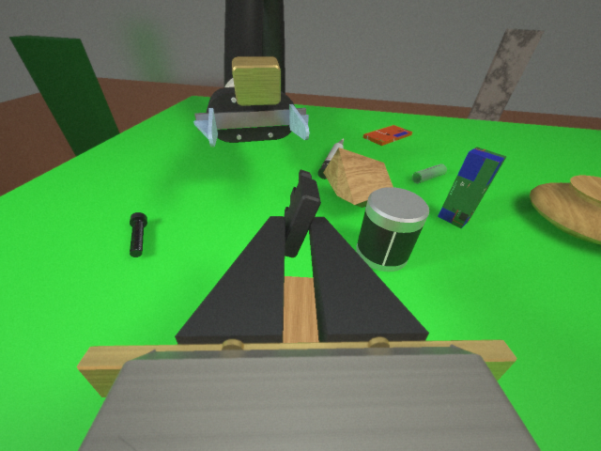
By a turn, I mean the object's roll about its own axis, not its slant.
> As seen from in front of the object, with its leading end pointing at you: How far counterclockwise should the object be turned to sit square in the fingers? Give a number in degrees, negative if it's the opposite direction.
-18.3
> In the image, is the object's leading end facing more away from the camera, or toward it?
away
